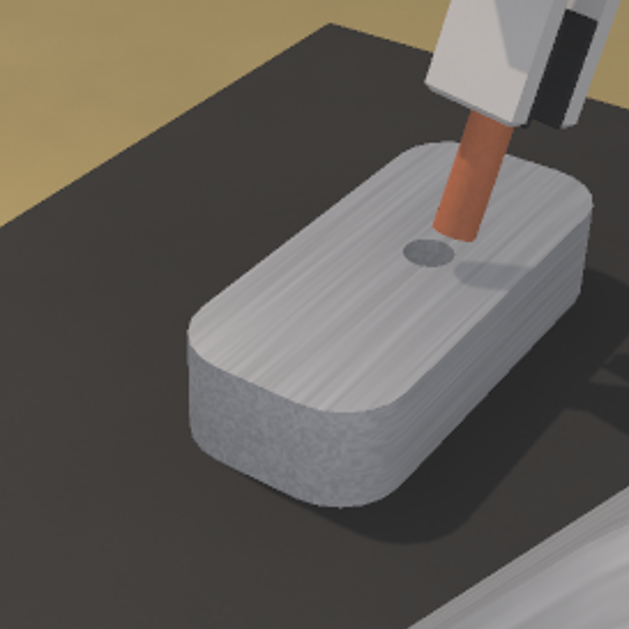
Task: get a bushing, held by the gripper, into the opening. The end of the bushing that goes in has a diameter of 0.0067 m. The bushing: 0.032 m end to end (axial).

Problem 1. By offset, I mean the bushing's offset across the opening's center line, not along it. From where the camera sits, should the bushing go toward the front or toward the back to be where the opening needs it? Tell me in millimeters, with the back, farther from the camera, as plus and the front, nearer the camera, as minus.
+3.0 mm
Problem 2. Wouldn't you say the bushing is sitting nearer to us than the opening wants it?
Yes
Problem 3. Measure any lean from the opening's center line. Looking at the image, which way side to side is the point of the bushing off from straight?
Left
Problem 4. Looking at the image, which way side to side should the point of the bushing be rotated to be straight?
Right
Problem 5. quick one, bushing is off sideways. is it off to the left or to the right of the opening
to the right
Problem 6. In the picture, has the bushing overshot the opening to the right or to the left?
It has overshot to the right.
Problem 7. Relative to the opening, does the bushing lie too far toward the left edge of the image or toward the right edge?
It lies too far toward the right edge.
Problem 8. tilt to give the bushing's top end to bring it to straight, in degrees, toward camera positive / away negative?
+16°
